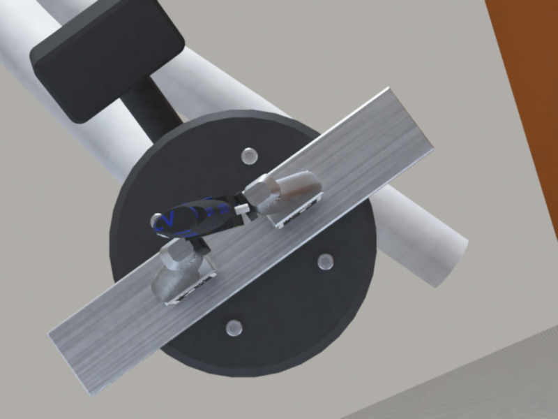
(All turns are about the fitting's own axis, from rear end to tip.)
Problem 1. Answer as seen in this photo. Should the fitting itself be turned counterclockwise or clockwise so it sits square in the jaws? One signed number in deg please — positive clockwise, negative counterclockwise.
-20
